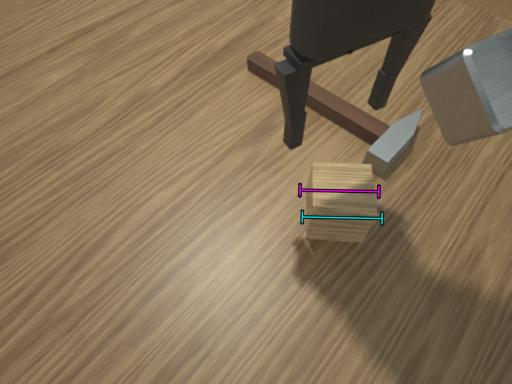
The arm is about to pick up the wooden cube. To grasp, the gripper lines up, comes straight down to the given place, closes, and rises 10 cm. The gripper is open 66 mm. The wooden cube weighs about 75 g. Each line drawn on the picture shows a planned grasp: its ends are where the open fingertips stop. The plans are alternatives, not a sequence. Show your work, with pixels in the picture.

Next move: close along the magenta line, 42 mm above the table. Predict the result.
Open fingertips: [299, 190] and [378, 191]
Way in: clear.
The fingers overlap it by 8 mm from their tips.
Width at the pads: 50 mm
Once gripped, the pads press on it head-on.
Weight: about 75 g
Center of mass: [337, 202], 1 mm horizontally from the middle of where it's gripped
The pads can hold that.
Answer: It's held firmly, and lifts cleanly.

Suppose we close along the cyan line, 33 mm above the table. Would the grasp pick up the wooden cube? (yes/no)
Open fingertips: [302, 216] and [382, 218]
Way in: clear.
The fingers overlap it by 17 mm from their tips.
Width at the pads: 49 mm
Once gripped, the pads press on it head-on.
Weight: about 75 g
Center of mass: [337, 202], 20 mm horizontally from the middle of where it's gripped
The pads can hold that.
Answer: yes
